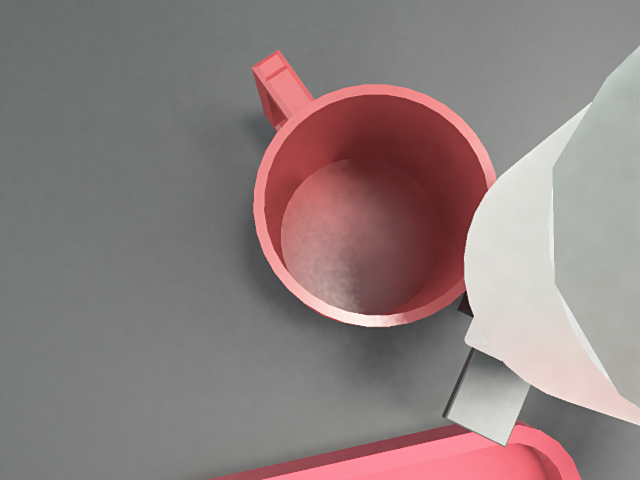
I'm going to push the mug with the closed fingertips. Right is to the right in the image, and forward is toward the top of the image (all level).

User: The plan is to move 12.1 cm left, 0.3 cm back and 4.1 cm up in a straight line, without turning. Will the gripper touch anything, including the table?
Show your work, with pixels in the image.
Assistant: Path of the gripper's tip: [485, 290] to [189, 293]
Height above the table: 1.6 cm to 5.6 cm
After 0.4 cm, a finger hits the mug at [460, 278].
Answer: Yes
